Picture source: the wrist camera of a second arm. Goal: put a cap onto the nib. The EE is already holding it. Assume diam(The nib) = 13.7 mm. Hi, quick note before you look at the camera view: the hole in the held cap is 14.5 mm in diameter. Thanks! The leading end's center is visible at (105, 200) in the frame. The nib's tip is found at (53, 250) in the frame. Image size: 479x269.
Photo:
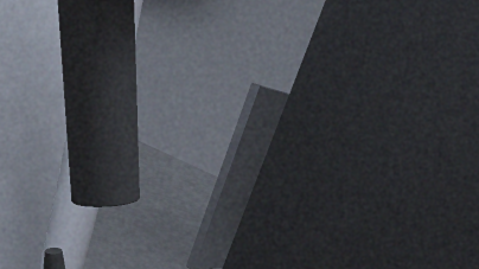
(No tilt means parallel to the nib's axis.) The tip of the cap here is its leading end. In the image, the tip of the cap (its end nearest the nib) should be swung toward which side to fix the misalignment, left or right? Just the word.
left
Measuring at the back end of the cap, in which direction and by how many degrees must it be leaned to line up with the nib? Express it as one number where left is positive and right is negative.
-3°
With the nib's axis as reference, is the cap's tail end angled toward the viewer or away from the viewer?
away
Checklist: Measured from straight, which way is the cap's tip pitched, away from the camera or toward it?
The tip is pitched 6° toward the camera.
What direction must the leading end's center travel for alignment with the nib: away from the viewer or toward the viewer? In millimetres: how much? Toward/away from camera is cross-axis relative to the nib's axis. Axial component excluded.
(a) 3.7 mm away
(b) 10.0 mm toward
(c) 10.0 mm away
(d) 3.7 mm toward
b
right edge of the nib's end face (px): (62, 250)
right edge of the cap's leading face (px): (139, 198)
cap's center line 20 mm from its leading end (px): (101, 114)
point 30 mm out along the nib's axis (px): (48, 118)
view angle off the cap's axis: 79°
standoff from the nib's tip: 9.0 mm
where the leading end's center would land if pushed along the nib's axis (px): (105, 235)
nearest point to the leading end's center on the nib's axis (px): (52, 213)
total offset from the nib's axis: 16.1 mm
